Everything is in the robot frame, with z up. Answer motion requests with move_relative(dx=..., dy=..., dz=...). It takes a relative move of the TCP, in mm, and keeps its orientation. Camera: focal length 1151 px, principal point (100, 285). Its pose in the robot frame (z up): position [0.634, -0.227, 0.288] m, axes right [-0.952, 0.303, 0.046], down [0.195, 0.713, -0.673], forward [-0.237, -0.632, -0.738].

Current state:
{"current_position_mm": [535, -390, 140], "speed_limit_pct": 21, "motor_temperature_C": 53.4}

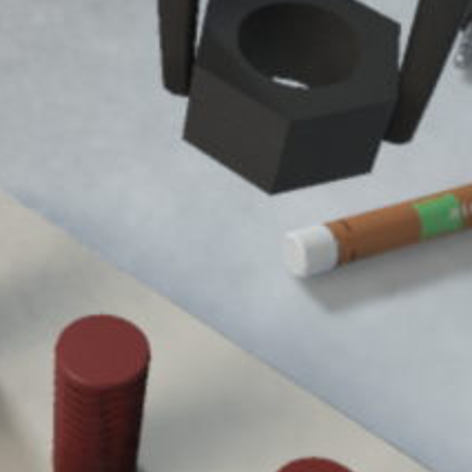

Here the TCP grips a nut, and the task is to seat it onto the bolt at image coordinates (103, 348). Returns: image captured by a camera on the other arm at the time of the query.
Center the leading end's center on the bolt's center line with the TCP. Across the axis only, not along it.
move_relative(dx=35, dy=-1, dz=0)
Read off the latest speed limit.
21%
